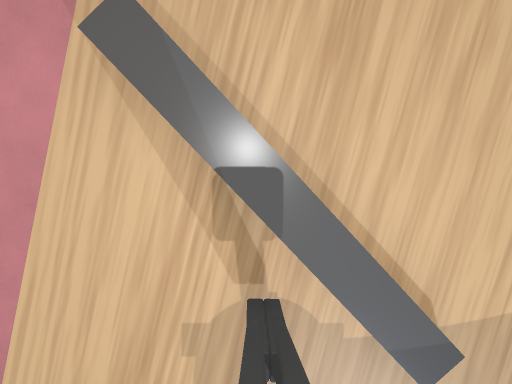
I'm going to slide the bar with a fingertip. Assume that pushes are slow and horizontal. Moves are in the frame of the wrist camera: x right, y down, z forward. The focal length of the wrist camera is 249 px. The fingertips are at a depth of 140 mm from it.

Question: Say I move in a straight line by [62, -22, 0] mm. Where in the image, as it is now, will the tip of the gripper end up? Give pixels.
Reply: [373, 270]

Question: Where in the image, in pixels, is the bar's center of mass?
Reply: [283, 202]

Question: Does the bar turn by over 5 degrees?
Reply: Yes.
